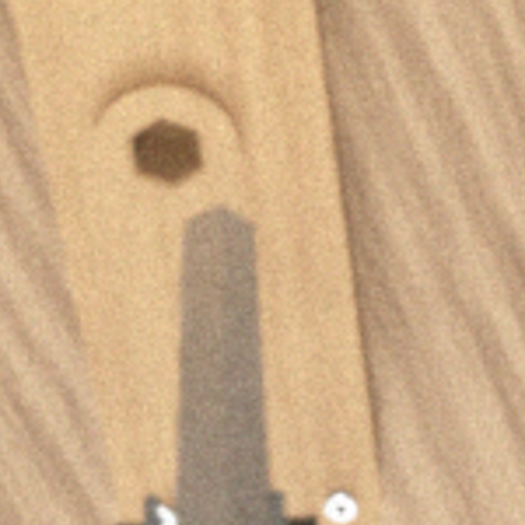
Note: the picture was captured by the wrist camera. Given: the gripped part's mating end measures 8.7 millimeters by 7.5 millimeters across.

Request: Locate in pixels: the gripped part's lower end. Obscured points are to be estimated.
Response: (218, 236)
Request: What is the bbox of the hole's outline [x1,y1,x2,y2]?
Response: [131, 121, 201, 184]
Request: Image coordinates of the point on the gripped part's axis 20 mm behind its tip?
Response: (219, 348)
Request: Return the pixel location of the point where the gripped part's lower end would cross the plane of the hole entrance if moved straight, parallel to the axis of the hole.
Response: (228, 132)
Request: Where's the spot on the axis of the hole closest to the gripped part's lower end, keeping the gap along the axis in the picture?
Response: (148, 258)
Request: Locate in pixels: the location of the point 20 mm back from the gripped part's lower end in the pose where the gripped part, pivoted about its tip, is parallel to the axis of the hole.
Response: (206, 357)
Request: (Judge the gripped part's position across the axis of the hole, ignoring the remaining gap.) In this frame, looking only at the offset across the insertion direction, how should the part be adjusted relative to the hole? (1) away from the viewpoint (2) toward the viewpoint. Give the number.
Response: 1
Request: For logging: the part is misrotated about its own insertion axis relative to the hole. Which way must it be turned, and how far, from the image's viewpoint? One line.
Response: counterclockwise 12.0 degrees
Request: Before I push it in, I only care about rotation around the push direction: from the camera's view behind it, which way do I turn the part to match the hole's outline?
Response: Counterclockwise
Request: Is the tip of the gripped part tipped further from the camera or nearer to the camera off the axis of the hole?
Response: Further
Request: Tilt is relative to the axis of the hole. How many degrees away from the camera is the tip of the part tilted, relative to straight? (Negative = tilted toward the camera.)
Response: 3.3°
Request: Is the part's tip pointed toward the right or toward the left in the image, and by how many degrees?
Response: Toward the left, 3.3°
